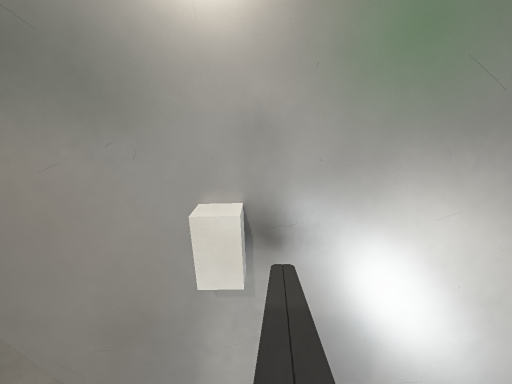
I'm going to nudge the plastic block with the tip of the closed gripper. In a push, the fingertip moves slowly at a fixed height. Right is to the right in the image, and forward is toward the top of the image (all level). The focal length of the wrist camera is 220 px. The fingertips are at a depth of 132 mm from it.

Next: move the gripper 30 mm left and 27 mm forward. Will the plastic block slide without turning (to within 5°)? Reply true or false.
false

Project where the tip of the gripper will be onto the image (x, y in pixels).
[230, 227]

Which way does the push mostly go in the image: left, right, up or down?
left

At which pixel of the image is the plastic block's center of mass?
[220, 245]

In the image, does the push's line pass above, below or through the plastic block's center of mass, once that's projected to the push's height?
Above it
